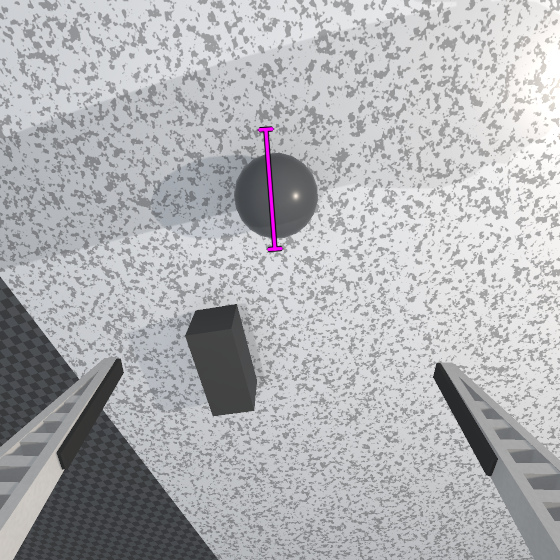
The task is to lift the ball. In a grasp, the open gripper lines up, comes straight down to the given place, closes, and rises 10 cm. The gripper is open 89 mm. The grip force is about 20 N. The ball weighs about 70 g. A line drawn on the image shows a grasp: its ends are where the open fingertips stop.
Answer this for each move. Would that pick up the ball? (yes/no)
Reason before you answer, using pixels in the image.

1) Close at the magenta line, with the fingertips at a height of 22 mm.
Open fingertips: (265, 129) and (274, 248)
Way in: clear.
The fingers overlap it by 38 mm from their tips.
Width at the pads: 59 mm
Once gripped, the pads press on it head-on.
Weight: about 70 g
Center of mass: (276, 196), 5 mm horizontally from the middle of where it's gripped
The pads can hold that.
Answer: yes
